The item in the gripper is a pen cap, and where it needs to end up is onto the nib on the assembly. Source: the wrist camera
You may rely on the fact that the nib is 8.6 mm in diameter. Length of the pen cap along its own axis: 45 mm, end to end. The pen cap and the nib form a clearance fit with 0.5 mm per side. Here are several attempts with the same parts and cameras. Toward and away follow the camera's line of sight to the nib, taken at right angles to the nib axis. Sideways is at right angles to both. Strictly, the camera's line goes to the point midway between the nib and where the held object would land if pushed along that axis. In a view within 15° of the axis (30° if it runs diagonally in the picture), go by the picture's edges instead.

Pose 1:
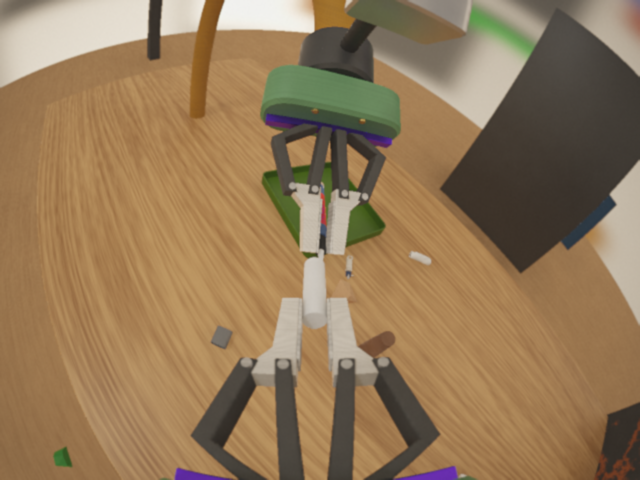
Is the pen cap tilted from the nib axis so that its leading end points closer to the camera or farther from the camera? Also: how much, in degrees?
0.0 deg
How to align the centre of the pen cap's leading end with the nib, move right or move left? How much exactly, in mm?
right, 4 mm
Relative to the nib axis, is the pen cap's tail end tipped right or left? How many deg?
0.0 deg
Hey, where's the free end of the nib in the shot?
(321, 260)
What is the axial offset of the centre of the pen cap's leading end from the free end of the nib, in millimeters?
8 mm

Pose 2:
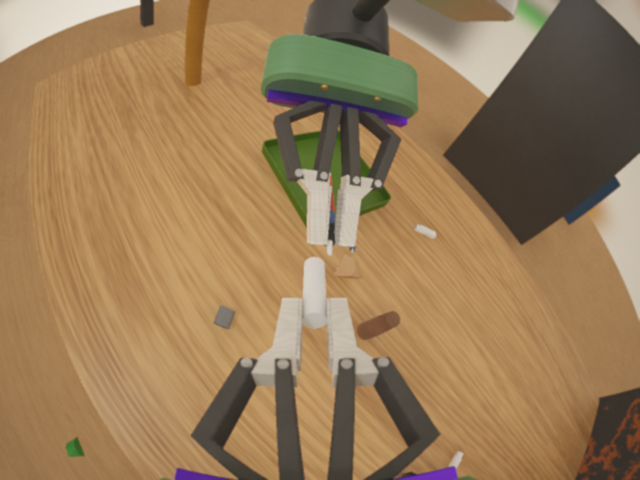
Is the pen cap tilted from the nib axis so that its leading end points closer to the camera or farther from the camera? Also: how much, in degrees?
farther, 7.6 deg
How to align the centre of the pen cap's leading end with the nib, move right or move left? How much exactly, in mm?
right, 10 mm
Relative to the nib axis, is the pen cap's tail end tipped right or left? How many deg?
right, 0.3 deg
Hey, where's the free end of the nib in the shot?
(329, 253)
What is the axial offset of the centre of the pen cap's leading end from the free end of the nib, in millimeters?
2 mm

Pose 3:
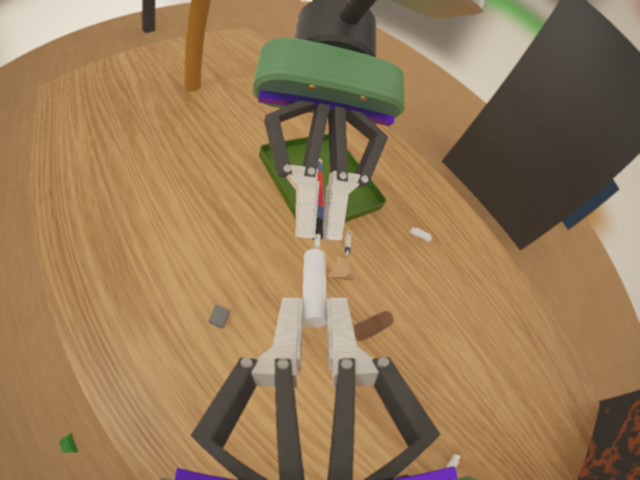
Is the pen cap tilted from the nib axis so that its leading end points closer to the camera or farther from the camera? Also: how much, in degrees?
closer, 6.8 deg
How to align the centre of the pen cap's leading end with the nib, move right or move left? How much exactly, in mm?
right, 2 mm
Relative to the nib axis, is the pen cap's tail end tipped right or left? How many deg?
left, 0.1 deg
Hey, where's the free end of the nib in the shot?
(317, 246)
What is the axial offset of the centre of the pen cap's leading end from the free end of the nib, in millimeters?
8 mm

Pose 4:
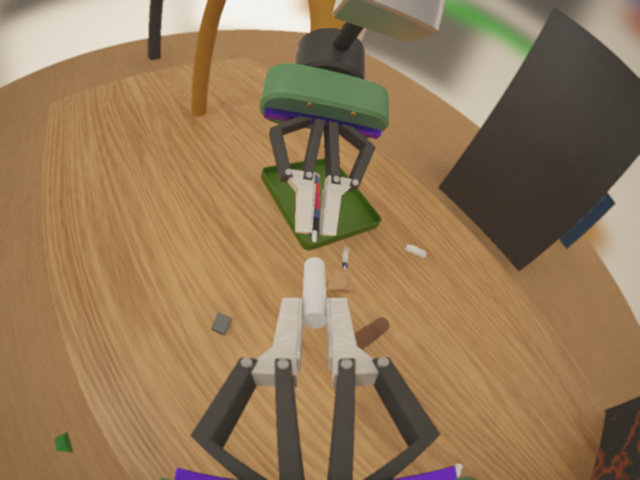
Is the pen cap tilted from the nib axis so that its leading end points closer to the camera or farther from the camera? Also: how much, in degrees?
0.0 deg
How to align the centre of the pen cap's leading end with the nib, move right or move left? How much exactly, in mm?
0 mm
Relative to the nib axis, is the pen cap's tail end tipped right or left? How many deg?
0.0 deg
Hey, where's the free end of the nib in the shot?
(314, 240)
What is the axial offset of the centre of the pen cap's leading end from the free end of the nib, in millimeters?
28 mm

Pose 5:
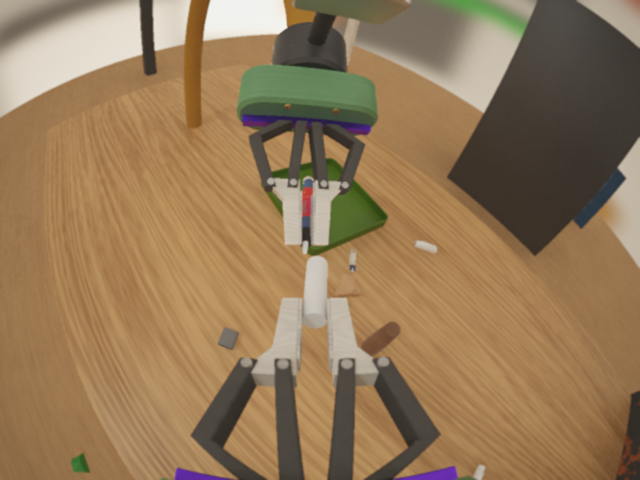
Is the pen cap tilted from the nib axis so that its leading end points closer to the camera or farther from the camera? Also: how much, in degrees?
closer, 2.1 deg
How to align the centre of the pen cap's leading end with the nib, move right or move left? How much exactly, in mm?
left, 8 mm
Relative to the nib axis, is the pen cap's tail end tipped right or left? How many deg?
left, 2.4 deg
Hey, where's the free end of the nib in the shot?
(304, 252)
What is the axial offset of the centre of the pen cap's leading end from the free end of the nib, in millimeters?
12 mm

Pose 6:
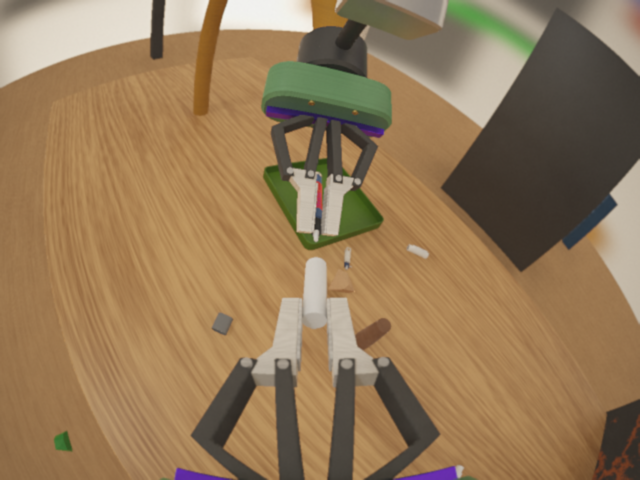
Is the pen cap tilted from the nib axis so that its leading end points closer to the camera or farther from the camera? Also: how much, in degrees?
closer, 0.1 deg
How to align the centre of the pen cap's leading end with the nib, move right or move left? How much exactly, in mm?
0 mm
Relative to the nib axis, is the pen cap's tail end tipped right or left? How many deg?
left, 1.0 deg
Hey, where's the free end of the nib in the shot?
(316, 239)
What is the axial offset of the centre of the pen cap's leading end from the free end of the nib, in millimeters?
27 mm

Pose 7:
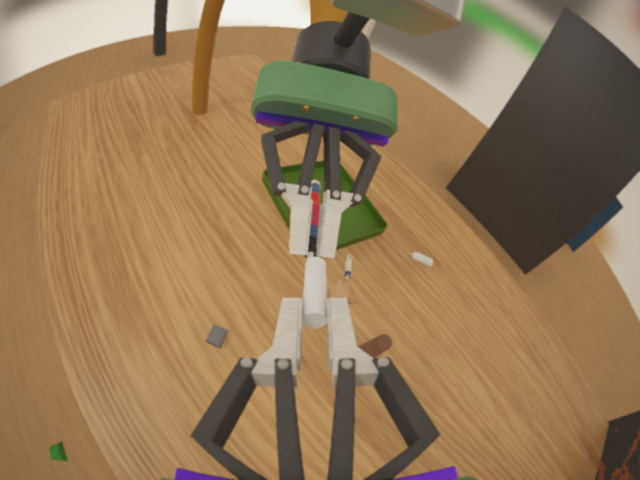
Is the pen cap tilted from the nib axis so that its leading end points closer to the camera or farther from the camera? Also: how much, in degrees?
closer, 0.4 deg
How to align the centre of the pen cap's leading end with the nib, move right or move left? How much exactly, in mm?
left, 4 mm
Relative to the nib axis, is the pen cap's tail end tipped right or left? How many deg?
right, 0.2 deg
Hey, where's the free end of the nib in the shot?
(310, 264)
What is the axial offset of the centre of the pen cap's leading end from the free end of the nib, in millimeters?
2 mm

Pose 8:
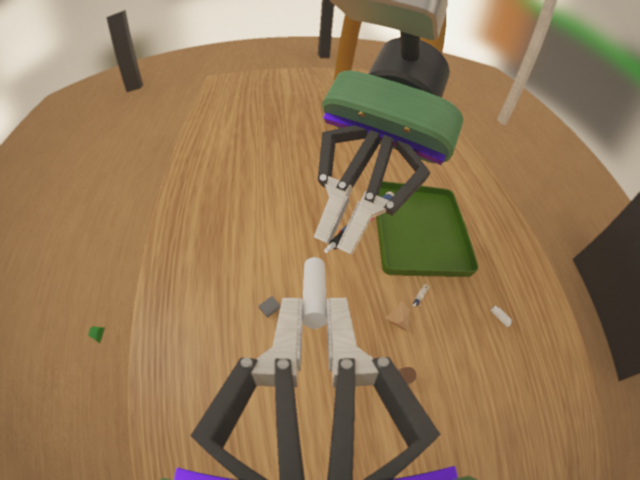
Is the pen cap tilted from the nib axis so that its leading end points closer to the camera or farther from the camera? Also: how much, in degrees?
farther, 20.5 deg
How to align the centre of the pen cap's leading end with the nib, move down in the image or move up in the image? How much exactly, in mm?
up, 2 mm
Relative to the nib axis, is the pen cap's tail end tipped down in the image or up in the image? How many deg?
down, 28.3 deg
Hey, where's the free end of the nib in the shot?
(325, 251)
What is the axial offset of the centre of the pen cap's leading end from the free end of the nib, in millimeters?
20 mm
